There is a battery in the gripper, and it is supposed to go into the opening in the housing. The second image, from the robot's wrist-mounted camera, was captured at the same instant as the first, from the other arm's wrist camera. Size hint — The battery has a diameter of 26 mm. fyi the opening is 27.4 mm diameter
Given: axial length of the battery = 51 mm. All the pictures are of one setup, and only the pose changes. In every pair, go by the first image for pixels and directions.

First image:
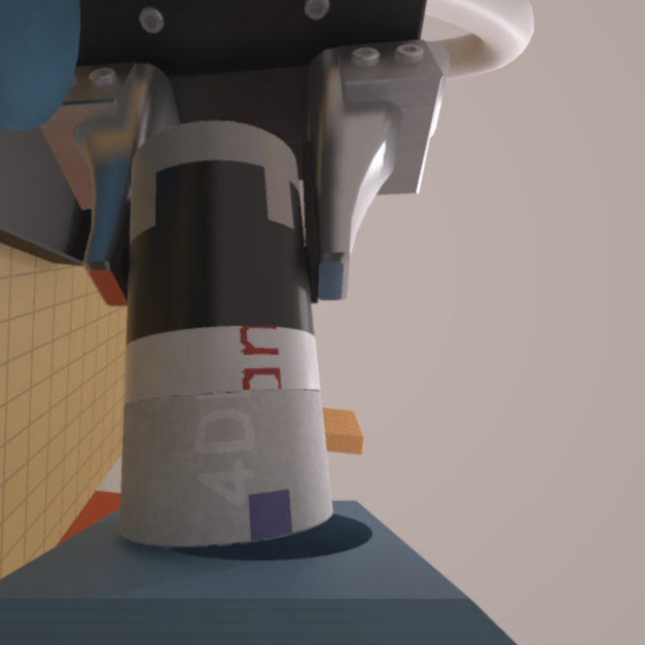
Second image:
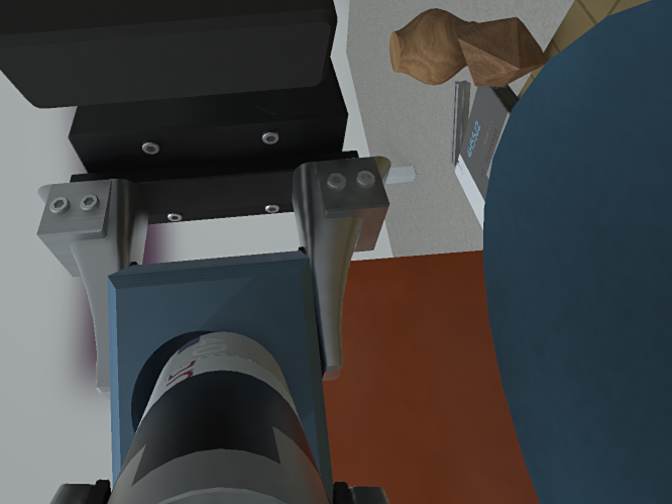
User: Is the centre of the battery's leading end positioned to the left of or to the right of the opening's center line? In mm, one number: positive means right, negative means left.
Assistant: -4.0
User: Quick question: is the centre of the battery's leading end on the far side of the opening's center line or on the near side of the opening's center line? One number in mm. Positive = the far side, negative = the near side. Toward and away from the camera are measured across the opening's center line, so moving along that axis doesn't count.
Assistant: -0.3
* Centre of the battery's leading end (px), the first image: [228, 520]

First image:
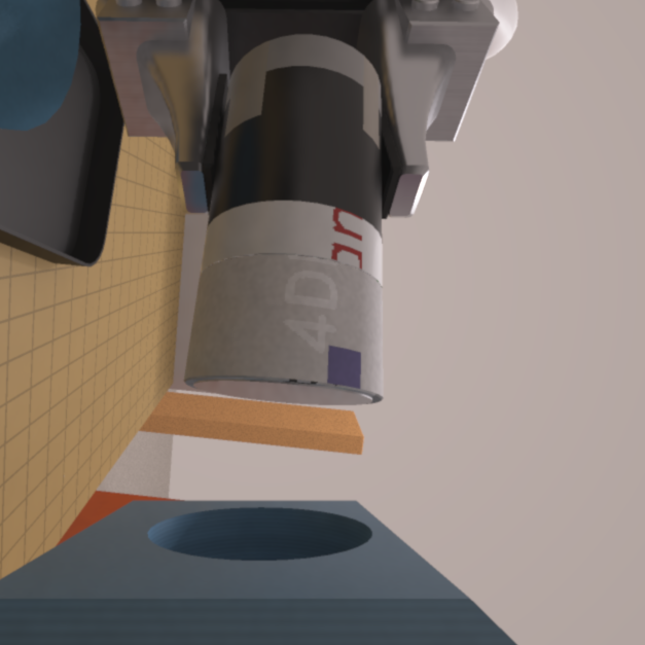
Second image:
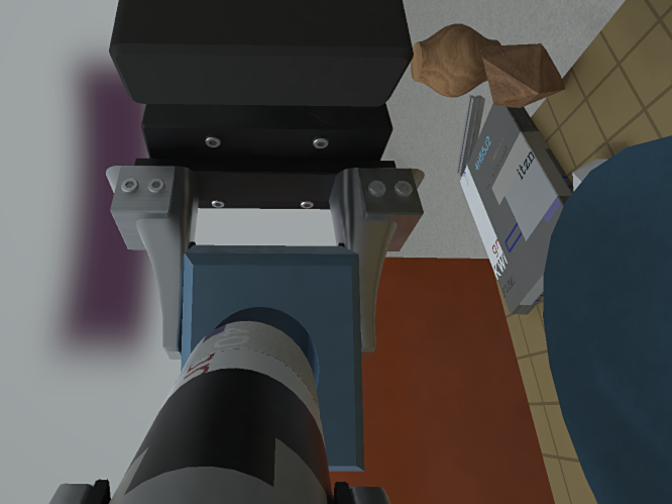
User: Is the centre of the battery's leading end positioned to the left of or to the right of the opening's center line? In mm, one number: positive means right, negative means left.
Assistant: 2.8
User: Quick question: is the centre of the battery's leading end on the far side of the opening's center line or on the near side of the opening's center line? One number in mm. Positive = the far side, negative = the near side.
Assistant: -2.0
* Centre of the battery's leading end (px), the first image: [281, 394]

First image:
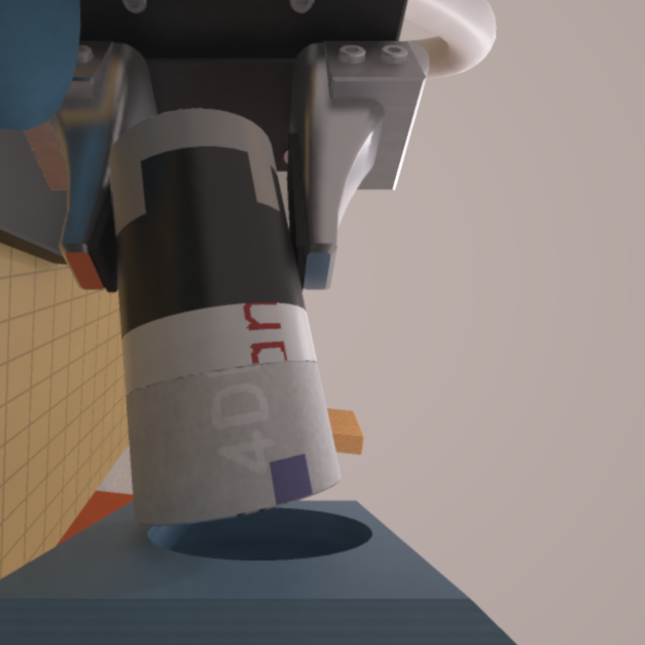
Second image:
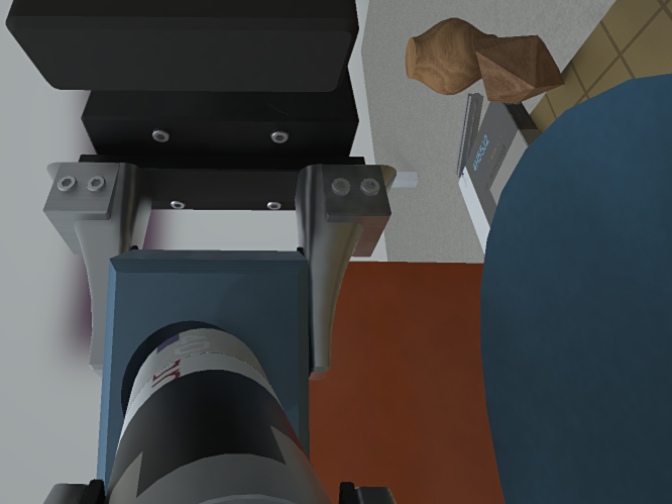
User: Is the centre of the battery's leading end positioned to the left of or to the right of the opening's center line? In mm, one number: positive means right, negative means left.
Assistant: -2.5
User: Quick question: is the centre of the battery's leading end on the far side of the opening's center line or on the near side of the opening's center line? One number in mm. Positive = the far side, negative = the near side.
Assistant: -0.2
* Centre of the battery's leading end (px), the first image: [240, 497]

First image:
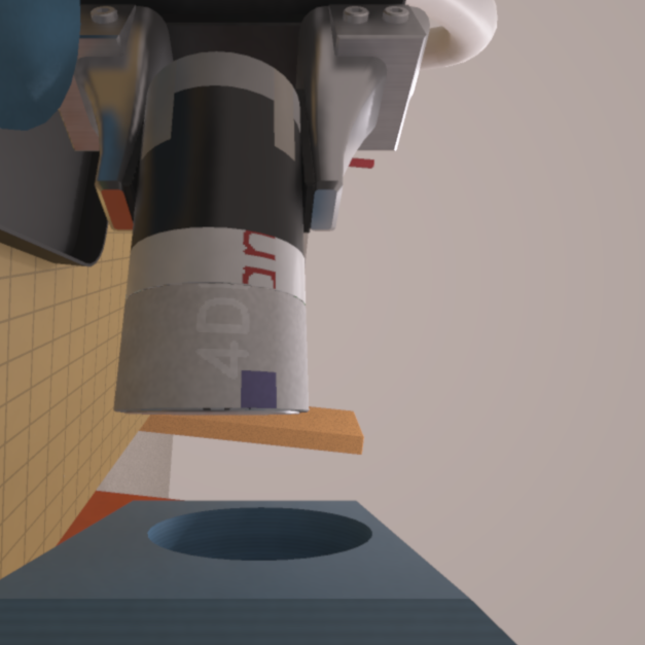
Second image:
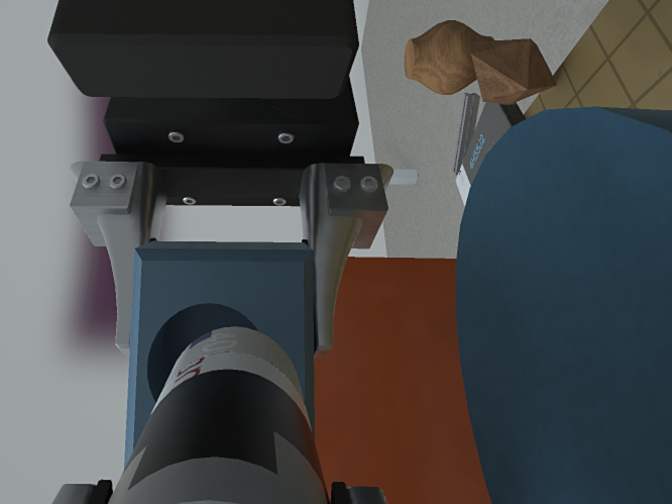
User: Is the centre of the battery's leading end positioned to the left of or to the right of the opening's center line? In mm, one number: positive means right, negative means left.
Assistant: -6.4
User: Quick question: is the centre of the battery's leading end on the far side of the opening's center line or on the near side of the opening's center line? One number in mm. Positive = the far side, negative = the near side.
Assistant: 0.9
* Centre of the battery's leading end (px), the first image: [213, 413]
